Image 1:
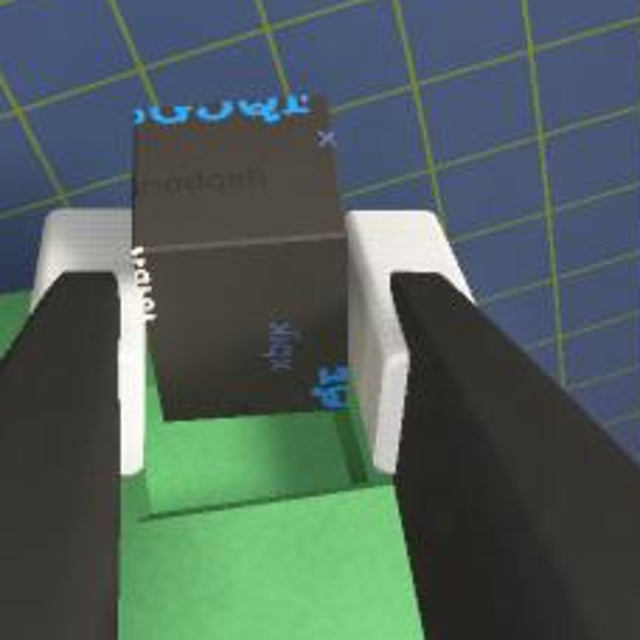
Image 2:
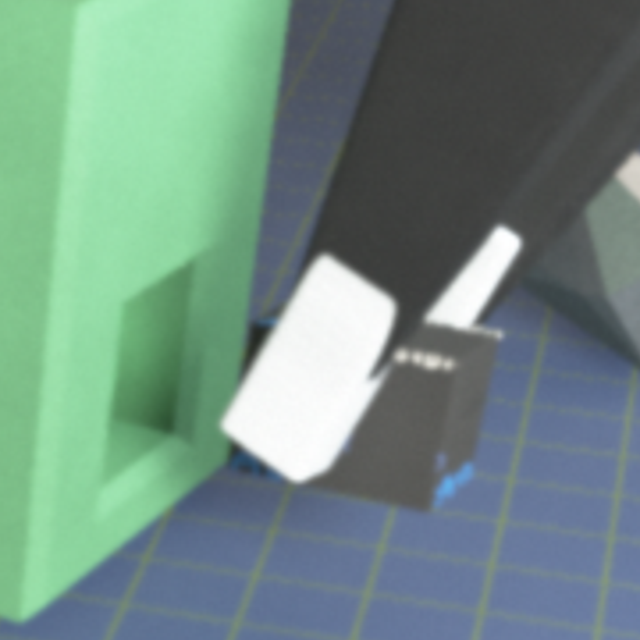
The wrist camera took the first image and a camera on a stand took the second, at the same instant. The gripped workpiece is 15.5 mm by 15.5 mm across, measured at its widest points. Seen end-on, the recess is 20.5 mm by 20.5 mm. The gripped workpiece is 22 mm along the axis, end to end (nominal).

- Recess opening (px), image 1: (242, 399)
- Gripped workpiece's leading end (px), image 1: (250, 345)
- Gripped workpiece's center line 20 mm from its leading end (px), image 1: (236, 184)
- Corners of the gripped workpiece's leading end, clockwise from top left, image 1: (162, 285), (330, 272), (346, 411), (163, 424)
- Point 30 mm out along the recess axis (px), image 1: (244, 171)
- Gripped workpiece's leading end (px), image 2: (261, 380)
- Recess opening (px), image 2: (158, 380)
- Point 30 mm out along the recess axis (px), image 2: (423, 446)
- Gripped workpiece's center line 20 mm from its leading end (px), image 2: (448, 419)
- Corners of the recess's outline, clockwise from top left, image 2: (126, 316), (210, 260), (187, 438), (105, 501)
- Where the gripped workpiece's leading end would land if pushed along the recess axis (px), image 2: (160, 355)
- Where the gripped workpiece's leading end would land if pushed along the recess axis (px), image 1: (249, 422)
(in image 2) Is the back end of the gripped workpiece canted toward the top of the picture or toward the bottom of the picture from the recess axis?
Up
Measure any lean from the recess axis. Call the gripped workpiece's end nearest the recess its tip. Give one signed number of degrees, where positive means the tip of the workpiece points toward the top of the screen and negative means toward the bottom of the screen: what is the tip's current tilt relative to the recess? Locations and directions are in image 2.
-1.9
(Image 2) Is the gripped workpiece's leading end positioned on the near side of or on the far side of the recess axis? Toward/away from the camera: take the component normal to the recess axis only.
Near side
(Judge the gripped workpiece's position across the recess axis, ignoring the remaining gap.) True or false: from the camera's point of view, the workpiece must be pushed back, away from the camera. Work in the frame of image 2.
True
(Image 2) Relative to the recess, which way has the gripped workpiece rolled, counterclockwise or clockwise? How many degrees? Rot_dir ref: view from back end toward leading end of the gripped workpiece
Clockwise, 7.4°
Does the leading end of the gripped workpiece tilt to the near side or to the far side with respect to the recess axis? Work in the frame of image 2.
Near side
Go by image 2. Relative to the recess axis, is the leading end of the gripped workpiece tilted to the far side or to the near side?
Near side
